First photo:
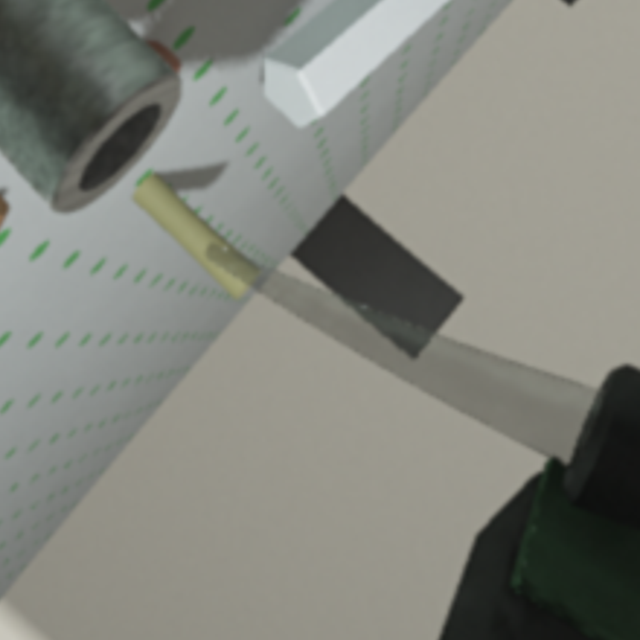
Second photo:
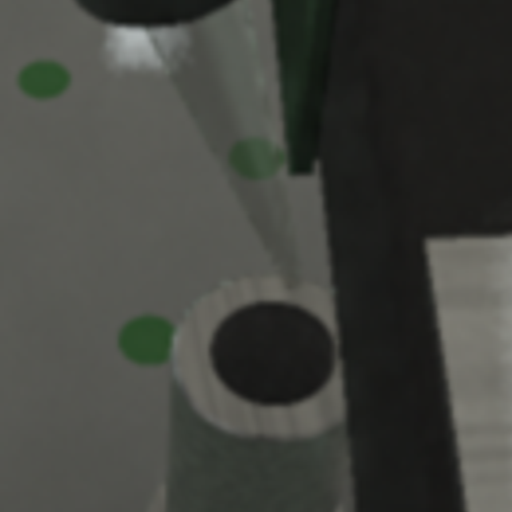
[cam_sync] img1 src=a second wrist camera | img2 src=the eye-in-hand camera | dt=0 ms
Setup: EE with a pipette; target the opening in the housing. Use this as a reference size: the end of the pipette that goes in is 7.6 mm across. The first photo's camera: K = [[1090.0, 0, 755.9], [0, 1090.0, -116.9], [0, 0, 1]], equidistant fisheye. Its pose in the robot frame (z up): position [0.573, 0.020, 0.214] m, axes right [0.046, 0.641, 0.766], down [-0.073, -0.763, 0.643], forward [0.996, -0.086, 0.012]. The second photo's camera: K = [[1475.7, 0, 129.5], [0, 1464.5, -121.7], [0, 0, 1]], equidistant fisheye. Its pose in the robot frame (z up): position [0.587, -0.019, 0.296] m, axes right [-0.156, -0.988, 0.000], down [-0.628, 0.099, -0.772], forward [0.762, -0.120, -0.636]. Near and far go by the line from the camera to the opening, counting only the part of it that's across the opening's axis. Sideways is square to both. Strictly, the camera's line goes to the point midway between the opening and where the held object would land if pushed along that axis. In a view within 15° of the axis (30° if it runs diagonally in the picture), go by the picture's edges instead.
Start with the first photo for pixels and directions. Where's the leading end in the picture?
(208, 249)
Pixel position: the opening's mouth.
(120, 147)
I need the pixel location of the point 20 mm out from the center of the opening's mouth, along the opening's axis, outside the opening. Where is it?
(281, 300)
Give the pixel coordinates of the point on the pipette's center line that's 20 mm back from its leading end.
(410, 352)
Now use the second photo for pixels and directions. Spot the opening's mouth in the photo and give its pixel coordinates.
(273, 352)
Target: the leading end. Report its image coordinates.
(294, 281)
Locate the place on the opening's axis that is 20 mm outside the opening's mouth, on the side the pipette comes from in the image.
(292, 214)
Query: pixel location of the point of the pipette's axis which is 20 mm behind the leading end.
(237, 126)
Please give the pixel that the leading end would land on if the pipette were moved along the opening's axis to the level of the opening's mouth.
(282, 361)
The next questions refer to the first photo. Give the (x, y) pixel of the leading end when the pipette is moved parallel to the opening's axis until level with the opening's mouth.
(112, 155)
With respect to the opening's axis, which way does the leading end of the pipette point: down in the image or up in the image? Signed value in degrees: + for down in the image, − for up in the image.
+14.2
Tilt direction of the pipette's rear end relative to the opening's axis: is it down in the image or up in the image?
up
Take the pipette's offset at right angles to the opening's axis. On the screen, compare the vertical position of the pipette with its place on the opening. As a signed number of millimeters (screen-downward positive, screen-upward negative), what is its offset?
+1.1 mm
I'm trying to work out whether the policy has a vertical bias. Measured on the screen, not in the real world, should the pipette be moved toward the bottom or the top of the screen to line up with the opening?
Top
